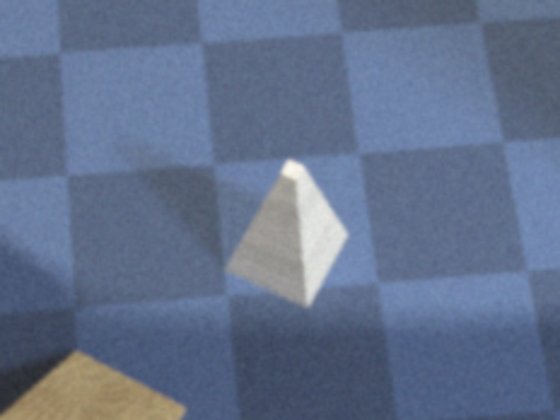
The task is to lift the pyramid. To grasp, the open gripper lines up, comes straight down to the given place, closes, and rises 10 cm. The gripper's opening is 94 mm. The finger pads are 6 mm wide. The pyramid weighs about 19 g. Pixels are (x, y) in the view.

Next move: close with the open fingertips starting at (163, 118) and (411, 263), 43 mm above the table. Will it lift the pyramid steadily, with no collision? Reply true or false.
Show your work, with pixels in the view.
Way in: clear.
The fingers overlap it by 12 mm from their tips.
Width at the pads: 10 mm
Once gripped, the pads press on it about 15° from head-on.
Weight: about 19 g
Center of mass: (288, 229), 1 mm horizontally from the middle of where it's gripped
The pads can hold that.
Answer: true
